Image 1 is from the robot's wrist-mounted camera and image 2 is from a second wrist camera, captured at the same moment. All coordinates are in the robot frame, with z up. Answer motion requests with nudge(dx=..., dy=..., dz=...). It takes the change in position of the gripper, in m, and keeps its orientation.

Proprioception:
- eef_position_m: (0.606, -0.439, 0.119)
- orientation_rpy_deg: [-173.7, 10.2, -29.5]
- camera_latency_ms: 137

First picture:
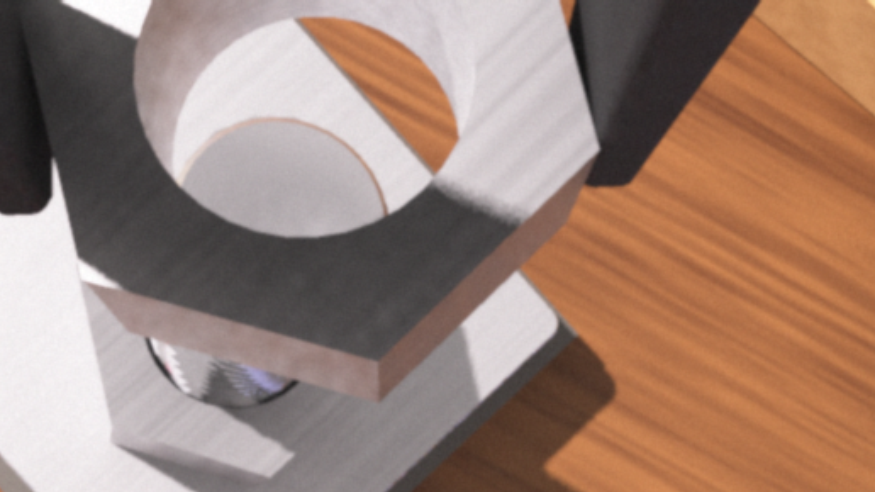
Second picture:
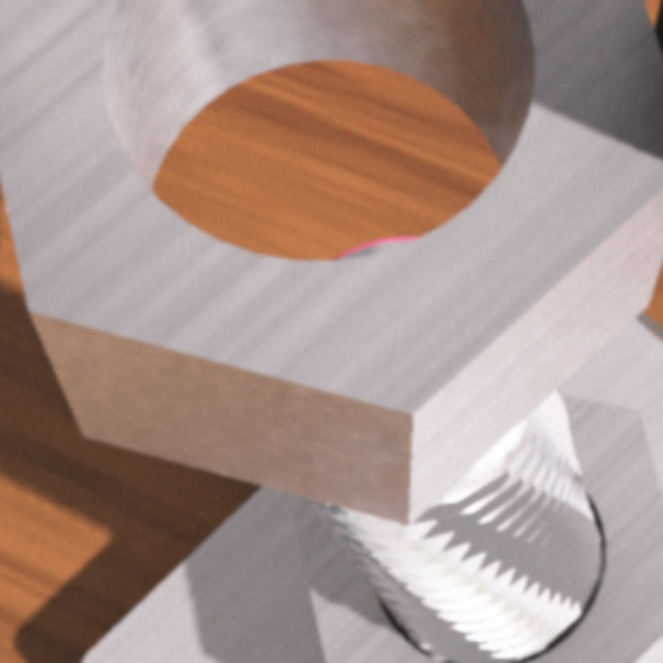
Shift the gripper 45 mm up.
nudge(dx=0.000, dy=0.000, dz=0.045)
